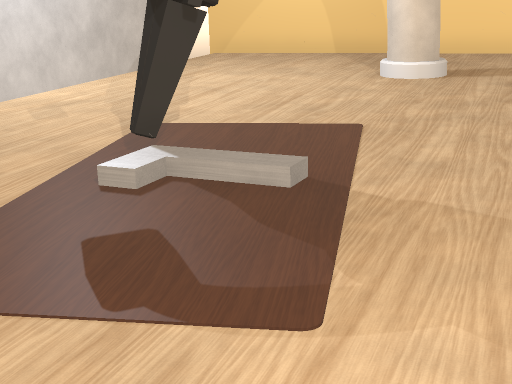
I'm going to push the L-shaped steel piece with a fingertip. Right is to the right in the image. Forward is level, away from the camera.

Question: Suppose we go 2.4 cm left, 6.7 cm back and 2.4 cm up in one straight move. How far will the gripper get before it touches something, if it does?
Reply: All the way
